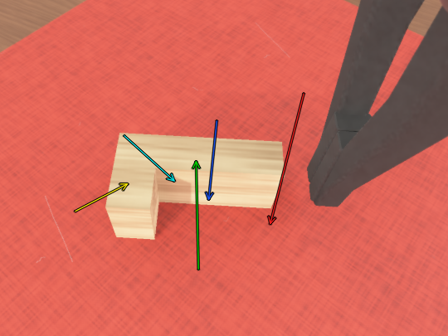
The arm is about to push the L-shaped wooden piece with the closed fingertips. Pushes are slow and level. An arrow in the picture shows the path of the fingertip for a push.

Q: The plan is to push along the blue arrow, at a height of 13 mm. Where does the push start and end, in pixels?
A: From (216, 120) to (208, 199)

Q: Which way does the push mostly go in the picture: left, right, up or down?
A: down

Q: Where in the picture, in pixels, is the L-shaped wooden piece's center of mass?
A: (185, 178)

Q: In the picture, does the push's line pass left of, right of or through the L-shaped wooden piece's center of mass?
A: Right of it

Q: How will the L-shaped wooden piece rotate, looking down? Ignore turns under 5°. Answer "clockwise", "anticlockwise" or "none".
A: clockwise
